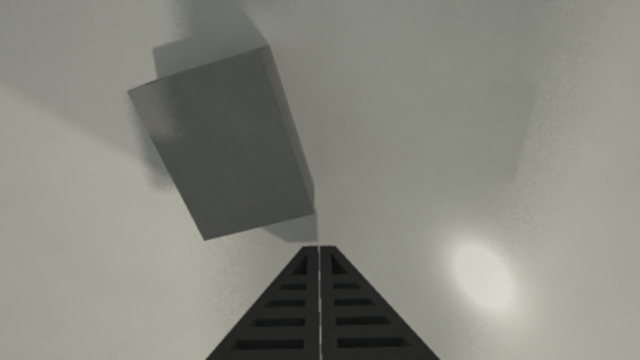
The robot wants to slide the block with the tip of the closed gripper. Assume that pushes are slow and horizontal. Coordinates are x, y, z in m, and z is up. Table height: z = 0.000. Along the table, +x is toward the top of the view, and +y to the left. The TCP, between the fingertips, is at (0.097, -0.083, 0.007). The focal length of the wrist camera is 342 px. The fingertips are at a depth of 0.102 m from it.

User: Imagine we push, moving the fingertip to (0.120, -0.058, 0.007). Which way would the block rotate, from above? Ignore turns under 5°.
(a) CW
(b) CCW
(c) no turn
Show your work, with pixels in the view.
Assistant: The push goes from (319, 259) to (222, 191).
In the view, it goes mostly left.
The center of mass is at (235, 146).
The push's line passes below the center of mass.
Pushing left, below the center of mass, turns it clockwise.
Answer: a
